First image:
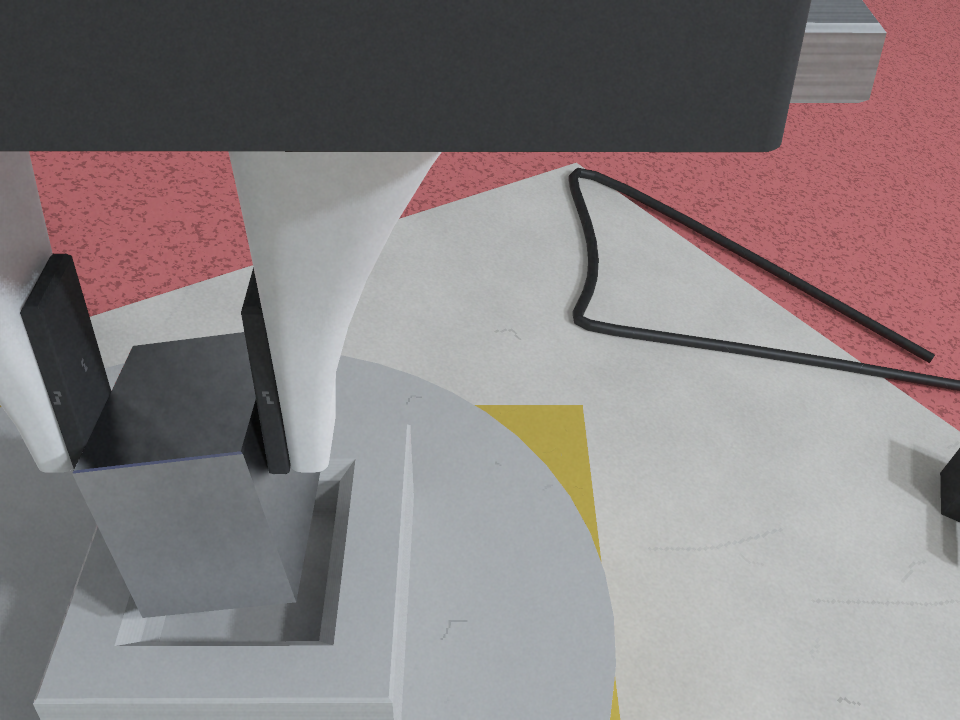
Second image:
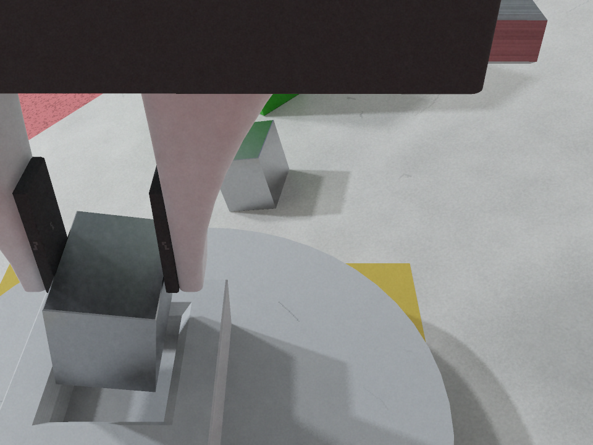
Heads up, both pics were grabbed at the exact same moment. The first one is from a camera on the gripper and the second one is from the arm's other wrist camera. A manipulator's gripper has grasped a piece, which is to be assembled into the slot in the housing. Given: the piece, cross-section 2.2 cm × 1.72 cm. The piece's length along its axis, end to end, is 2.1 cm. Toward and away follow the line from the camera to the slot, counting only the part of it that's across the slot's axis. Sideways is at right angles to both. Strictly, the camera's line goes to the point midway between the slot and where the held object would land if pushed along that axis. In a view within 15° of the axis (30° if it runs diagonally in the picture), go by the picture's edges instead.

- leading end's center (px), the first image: (238, 539)
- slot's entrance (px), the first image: (245, 544)
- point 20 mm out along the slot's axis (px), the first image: (220, 423)
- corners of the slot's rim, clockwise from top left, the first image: (183, 469), (338, 469), (317, 630), (136, 630)
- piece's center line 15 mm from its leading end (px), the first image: (200, 440)
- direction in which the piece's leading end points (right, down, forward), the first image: [0.15, 0.81, 0.57]
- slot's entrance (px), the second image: (119, 358)
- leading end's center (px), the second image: (118, 337)
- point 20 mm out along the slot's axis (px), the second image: (99, 283)
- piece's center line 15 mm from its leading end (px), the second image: (115, 286)
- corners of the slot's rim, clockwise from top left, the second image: (81, 309), (180, 309), (162, 415), (46, 415)
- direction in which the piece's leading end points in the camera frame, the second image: [-0.16, 0.70, 0.69]
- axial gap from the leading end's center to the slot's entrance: 3 mm
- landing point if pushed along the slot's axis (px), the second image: (121, 349)
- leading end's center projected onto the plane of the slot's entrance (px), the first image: (242, 558)
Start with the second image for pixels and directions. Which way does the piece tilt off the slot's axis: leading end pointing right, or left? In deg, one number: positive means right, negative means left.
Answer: -6.1
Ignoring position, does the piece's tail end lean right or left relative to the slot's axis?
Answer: right
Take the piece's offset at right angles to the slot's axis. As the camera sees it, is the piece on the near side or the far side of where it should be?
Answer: the far side
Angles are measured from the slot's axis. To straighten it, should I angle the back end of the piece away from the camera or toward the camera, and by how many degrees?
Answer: Away from the camera, 7.7 degrees
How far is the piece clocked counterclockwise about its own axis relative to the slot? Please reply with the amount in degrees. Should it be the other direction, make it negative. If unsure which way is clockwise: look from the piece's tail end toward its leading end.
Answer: 0.0
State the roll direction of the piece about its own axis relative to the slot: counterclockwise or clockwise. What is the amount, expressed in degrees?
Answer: 0.0°
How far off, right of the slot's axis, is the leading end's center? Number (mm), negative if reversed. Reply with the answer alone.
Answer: 1
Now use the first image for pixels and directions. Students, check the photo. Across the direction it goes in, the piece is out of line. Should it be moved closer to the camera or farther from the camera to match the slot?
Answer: Farther
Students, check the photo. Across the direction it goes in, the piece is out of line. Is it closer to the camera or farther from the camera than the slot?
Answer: Closer
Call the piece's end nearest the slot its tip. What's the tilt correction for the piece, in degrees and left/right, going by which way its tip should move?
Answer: 6.7° left
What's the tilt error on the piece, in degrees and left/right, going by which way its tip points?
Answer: 6.7° right
